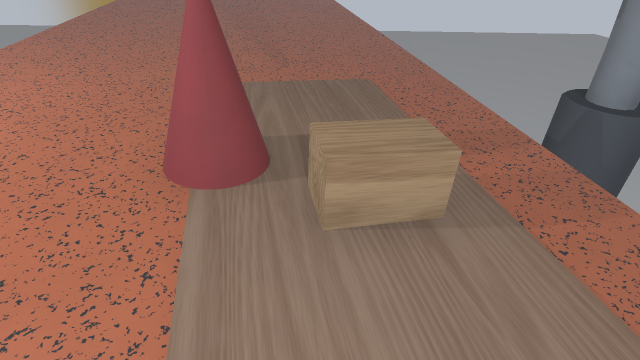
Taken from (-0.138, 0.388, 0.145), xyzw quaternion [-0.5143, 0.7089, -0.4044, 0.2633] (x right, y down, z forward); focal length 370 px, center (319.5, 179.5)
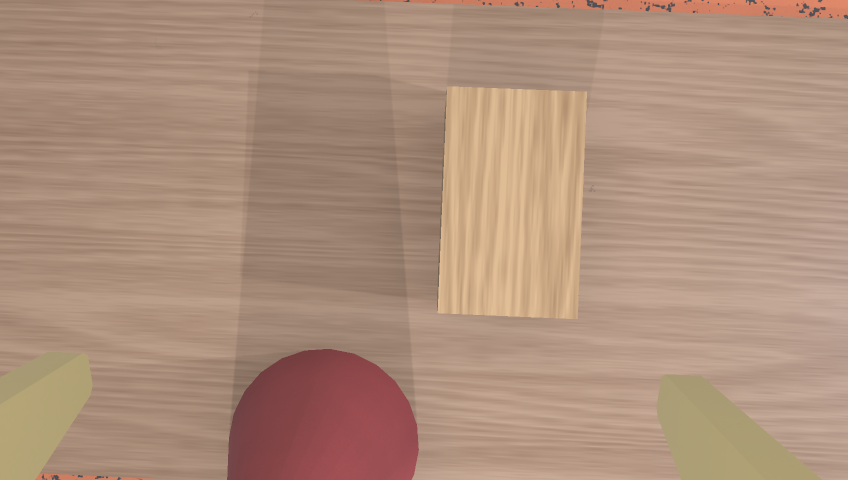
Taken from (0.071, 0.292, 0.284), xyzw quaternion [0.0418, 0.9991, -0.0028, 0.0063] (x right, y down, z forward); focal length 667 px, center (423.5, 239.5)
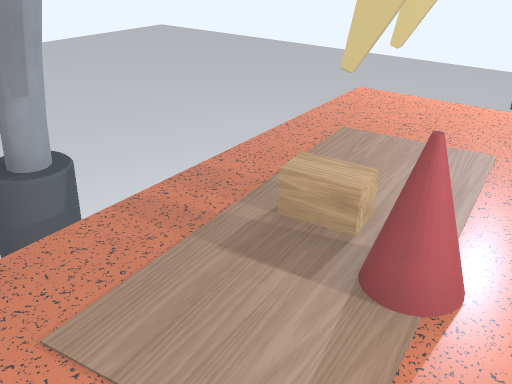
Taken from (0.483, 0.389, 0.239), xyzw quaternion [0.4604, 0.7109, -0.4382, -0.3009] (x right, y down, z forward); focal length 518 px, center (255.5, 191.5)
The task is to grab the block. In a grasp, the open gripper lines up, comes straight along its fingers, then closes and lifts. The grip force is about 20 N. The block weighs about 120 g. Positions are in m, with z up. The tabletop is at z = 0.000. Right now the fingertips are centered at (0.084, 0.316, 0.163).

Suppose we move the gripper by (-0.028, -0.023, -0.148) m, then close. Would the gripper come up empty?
No

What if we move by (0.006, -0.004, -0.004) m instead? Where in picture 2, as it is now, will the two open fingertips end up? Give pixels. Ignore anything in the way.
(70, 349) and (619, 369)

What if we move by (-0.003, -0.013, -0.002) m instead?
(106, 297) and (666, 316)

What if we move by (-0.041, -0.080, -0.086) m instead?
(339, 52) and (673, 62)
